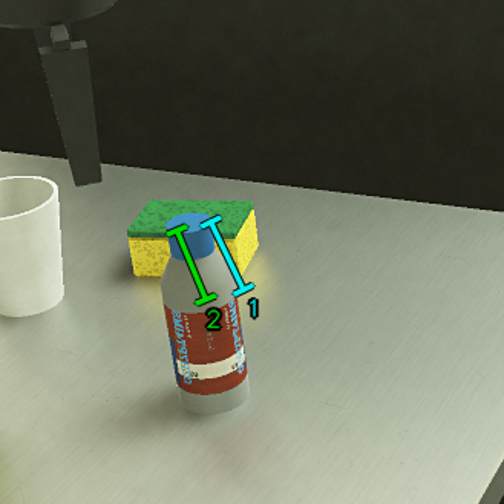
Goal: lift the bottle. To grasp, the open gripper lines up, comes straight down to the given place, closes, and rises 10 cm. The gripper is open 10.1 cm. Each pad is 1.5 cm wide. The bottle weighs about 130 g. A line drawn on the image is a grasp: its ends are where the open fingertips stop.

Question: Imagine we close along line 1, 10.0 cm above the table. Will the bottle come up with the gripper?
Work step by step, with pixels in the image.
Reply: Open fingertips: [210, 222] and [243, 289]
Way in: clear.
The fingers overlap it by 2.7 cm from their tips.
They meet a corner or a slope.
That's too steep for friction to hold.
Answer: No.
